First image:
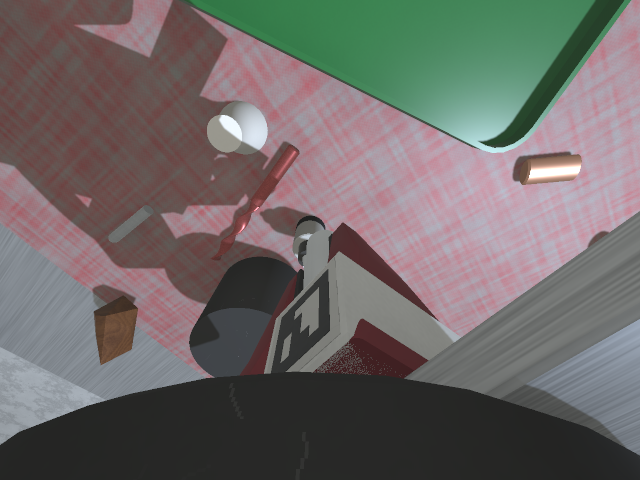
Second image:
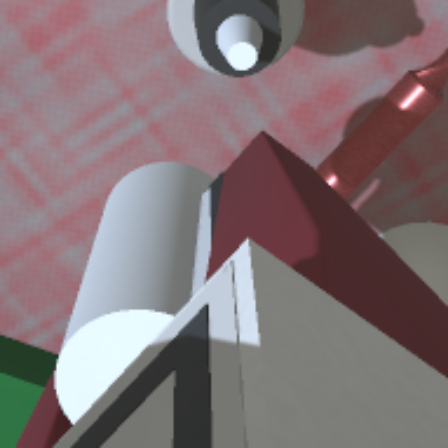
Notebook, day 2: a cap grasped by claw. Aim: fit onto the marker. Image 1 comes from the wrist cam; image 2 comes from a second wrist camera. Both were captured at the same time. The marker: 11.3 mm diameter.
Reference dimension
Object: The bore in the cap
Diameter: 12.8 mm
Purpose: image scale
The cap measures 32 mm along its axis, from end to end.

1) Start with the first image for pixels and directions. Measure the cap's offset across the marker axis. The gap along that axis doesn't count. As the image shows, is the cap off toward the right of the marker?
Yes
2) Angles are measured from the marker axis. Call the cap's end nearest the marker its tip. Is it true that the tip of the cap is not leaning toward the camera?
No
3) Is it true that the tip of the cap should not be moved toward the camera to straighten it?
Yes
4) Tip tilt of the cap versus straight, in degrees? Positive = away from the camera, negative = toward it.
-2°
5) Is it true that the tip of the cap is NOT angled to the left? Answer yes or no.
no
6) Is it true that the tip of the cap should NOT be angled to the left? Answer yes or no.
yes
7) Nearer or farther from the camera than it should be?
nearer
